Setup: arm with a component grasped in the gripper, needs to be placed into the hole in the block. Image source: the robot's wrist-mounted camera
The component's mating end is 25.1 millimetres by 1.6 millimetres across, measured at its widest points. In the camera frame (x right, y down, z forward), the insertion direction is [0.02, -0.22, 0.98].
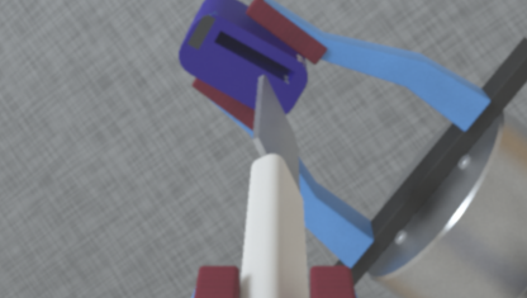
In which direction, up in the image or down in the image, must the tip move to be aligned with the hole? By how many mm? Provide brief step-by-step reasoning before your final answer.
Tip at [278, 104], hole at [254, 57]
Gap along the axis ≈ 8.6 mm
Pushed straight in, it lands at [278, 96]
Its miss has a component of 39.5 px down in the image
Scale that way ≈ 2.97 px/mm
Offset = 39.5 / 2.97 = 13.3 mm
Answer: Up, 13.3 mm

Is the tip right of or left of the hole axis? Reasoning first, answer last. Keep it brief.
Tip at [278, 104], hole at [254, 57]
Gap along the axis ≈ 8.6 mm
Pushed straight in, it lands at [278, 96]
Its miss has a component of 23.8 px right
Scale that way ≈ 3.06 px/mm
Offset = 23.8 / 3.06 = 7.8 mm
Answer: Right

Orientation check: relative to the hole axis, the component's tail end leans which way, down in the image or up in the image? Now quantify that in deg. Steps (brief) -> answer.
Tip at [278, 104]
50 mm back along its center line: [277, 160]
If it were straight, that would be at [279, 156]
The difference has a component of 3.7 px down in the image
At about 3.61 px/mm, that's 3.7 / 3.61 = 1.0 mm
Its tail end leans asin(1.0 / 50) = 1° that way, so its tip points up in the image
Answer: Down, 1°

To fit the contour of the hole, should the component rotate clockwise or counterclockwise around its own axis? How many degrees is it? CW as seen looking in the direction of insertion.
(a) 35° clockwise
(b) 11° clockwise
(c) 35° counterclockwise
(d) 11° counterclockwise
c

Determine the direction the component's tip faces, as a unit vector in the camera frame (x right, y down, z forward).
[0.03, -0.24, 0.97]

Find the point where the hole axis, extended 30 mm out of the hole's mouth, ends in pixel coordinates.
[252, 80]

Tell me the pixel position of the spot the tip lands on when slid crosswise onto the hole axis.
[254, 63]
